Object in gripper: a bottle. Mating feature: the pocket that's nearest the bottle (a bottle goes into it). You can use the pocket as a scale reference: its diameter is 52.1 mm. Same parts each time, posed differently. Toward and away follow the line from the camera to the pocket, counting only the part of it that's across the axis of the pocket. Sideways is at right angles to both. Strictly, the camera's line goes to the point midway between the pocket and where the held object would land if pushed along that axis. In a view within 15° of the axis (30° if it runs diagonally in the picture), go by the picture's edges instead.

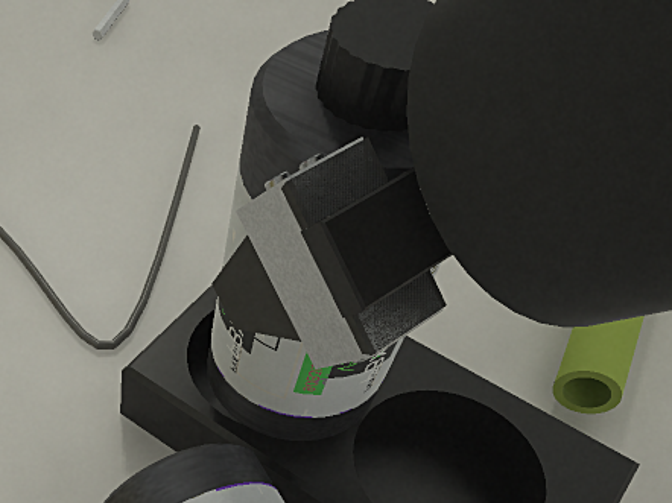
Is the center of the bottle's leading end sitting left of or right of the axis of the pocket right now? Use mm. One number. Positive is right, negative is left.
+6.0
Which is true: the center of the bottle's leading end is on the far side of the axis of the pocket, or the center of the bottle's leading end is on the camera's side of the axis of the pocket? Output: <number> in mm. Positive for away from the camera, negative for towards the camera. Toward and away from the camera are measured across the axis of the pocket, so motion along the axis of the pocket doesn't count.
-4.1
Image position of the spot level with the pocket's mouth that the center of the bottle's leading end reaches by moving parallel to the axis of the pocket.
(289, 375)

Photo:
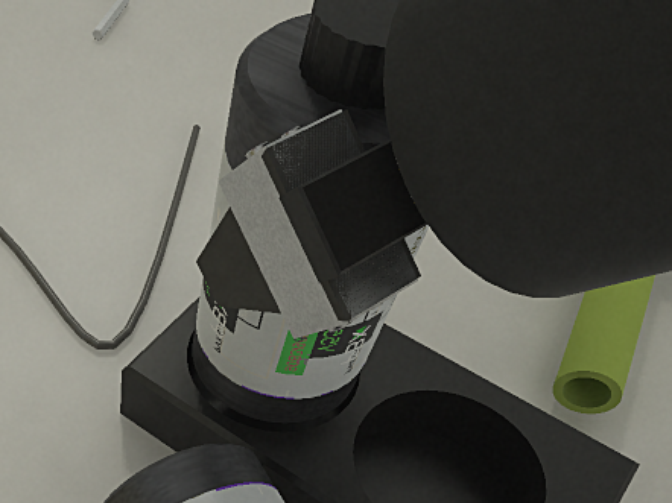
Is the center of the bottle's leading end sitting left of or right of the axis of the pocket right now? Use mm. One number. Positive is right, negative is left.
0.0
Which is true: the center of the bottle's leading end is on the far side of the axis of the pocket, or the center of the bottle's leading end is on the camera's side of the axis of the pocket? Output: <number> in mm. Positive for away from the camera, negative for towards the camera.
0.0
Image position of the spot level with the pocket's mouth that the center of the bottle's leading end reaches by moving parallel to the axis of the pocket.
(272, 360)

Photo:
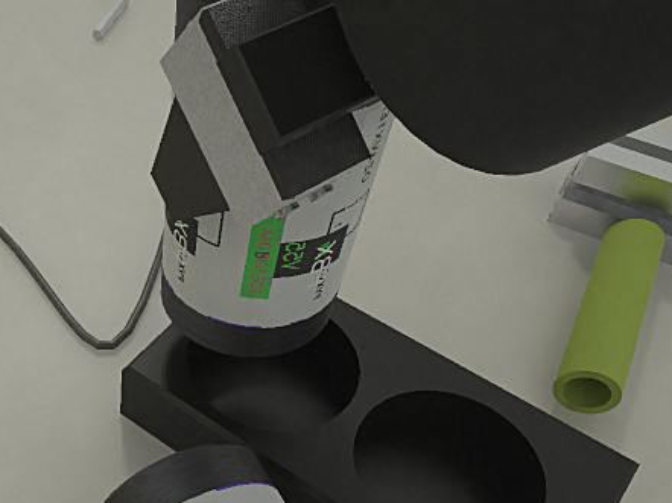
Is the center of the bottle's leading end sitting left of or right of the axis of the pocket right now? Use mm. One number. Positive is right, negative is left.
-12.6
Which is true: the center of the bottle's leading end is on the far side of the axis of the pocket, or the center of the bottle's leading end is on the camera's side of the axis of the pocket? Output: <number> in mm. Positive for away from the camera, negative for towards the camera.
+6.8
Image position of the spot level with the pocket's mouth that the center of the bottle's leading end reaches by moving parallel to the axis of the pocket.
(236, 334)

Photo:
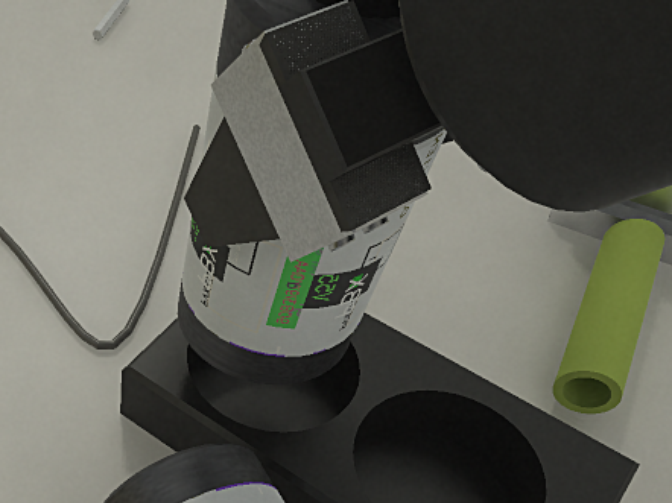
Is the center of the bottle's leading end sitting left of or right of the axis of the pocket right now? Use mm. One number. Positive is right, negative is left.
-6.0
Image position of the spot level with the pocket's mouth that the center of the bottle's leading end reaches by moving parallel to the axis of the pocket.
(253, 355)
